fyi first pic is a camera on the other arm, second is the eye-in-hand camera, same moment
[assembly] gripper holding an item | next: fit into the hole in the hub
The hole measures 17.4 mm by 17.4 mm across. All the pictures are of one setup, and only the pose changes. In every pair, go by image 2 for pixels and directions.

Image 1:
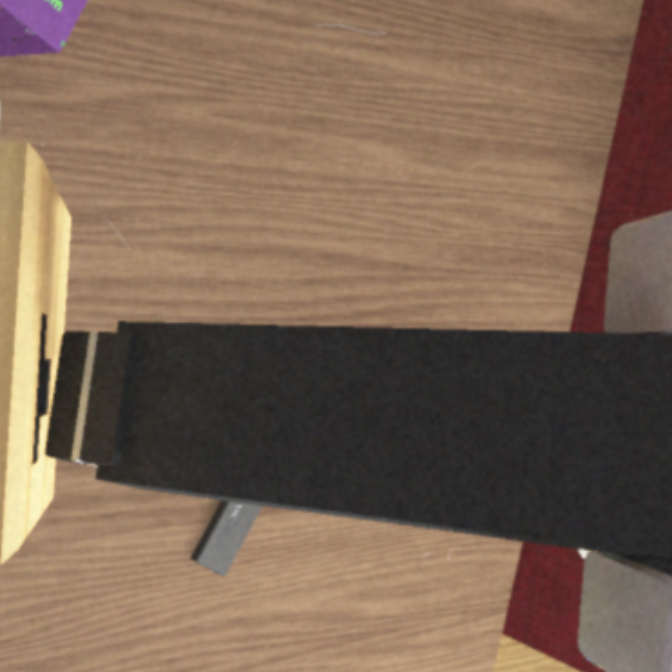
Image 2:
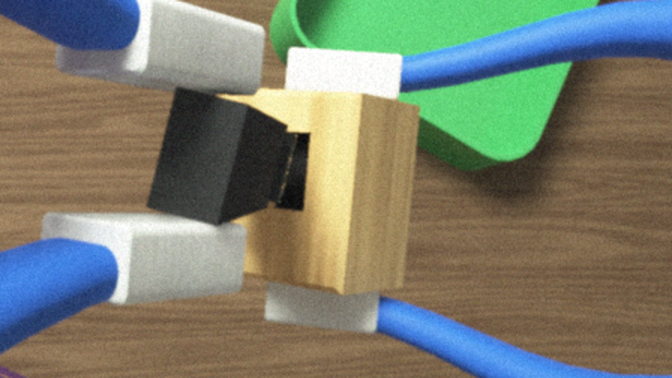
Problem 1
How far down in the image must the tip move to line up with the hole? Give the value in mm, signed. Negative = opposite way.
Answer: 2

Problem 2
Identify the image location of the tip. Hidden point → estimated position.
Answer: [257, 160]

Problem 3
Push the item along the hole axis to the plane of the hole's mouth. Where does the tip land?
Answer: [269, 161]

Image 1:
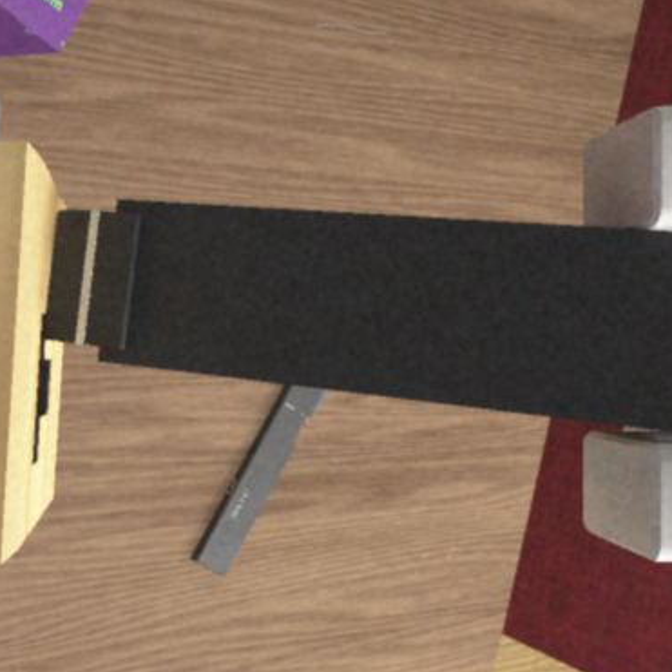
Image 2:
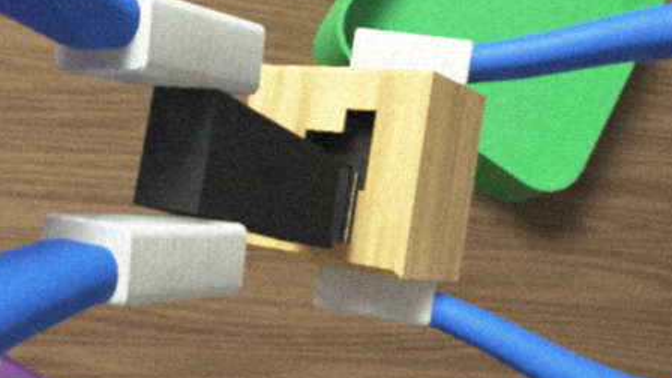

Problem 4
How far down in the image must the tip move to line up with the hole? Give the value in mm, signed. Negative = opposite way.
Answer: -13

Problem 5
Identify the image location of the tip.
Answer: [323, 206]

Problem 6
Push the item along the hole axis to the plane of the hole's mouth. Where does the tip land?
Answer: [329, 207]
